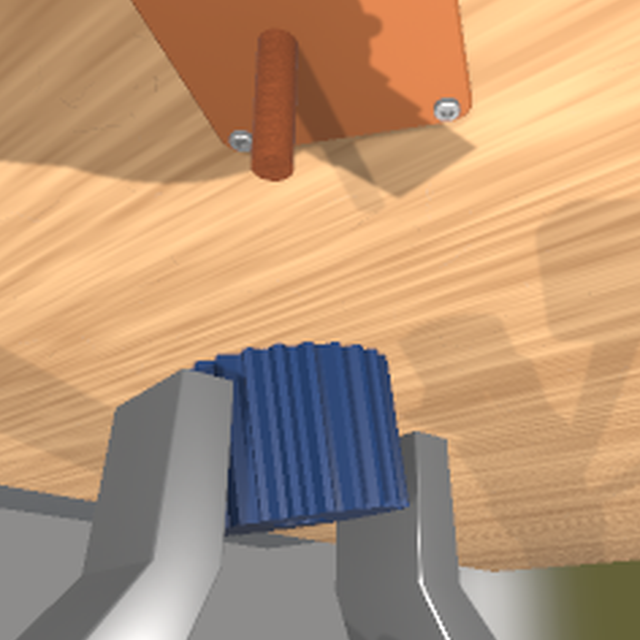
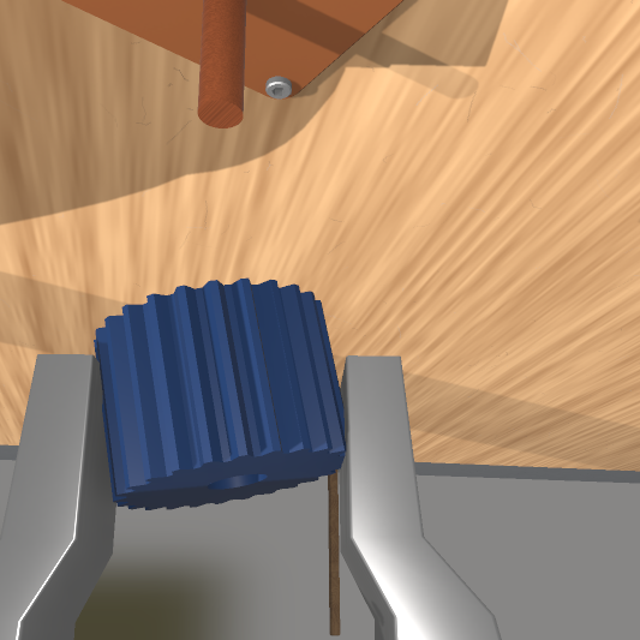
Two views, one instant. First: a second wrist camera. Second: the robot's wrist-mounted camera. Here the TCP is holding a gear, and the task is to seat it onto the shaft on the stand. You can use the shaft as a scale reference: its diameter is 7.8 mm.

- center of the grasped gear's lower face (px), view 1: (281, 374)
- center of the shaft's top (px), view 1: (272, 168)
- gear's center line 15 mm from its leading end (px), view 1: (293, 467)
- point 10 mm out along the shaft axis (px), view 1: (269, 215)
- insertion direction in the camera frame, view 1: [-0.01, -0.95, 0.32]
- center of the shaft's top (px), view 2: (220, 114)
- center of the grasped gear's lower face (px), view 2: (211, 328)
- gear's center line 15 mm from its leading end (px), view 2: (227, 424)
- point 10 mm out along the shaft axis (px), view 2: (218, 165)
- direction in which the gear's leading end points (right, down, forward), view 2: [-0.20, -0.93, 0.29]
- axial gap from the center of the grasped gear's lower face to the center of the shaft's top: 41.5 mm
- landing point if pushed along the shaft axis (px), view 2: (220, 96)
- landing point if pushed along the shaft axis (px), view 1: (290, 155)
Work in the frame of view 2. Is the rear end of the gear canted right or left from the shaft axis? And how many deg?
11° right
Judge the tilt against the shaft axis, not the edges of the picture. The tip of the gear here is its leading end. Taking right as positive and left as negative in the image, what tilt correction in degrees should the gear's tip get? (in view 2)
11°
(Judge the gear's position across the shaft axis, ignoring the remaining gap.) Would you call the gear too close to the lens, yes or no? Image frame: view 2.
Yes
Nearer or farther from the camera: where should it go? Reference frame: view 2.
farther
